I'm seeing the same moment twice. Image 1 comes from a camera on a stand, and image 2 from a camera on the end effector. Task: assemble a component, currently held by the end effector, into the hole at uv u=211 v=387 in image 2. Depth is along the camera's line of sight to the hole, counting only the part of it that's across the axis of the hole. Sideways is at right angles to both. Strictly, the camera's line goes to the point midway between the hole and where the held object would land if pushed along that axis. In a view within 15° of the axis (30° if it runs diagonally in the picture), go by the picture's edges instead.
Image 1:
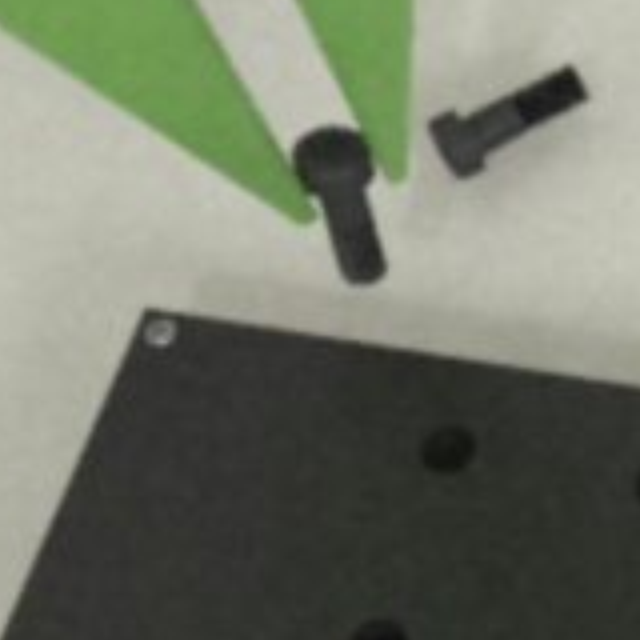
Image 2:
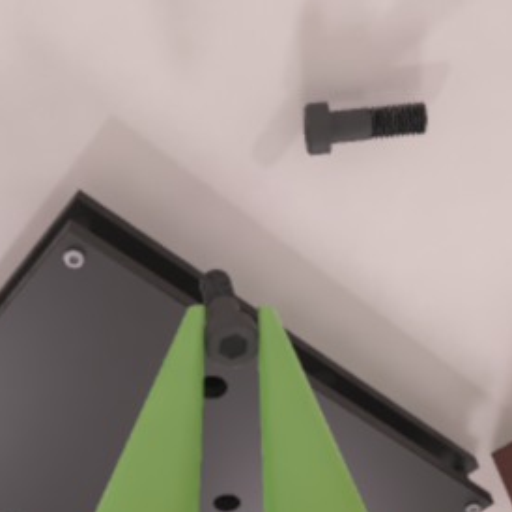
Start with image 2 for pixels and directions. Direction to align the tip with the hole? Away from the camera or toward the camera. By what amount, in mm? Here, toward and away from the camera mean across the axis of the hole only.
away, 38 mm
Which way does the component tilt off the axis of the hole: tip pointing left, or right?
left
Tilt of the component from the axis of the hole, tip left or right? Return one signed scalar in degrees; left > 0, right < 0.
7
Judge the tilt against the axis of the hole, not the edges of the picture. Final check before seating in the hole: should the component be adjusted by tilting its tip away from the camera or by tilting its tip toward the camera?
It should be adjusted by tilting its tip 4° toward the camera.
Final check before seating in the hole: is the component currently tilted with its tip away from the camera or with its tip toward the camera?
It is tilted with its tip 4° away from the camera.
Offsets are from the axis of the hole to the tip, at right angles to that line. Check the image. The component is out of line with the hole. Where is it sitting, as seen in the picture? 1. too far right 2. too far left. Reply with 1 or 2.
1
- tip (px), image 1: (364, 270)
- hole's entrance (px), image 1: (448, 450)
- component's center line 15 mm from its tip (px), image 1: (346, 208)
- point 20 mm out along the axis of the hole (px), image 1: (417, 384)
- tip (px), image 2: (215, 282)
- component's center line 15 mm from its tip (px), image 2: (224, 313)
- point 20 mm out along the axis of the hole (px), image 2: (213, 438)
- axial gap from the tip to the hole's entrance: 3 mm
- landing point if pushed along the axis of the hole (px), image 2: (214, 275)
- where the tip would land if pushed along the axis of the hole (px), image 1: (368, 280)
